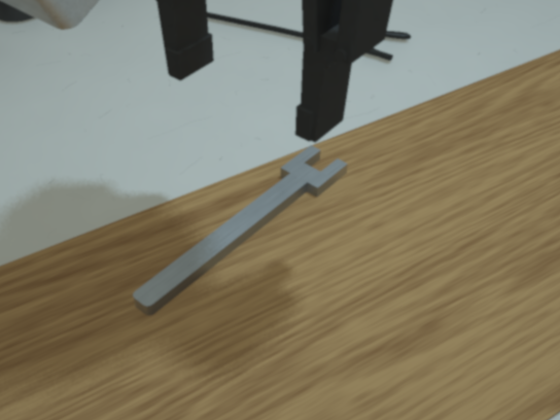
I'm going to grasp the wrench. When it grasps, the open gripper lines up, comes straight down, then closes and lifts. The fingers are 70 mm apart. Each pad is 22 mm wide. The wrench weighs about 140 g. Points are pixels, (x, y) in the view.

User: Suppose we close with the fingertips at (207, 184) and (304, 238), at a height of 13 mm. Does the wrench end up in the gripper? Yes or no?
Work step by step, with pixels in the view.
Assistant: Way in: clear.
Between the pads: nothing. They close 5 mm short of it.
Answer: No
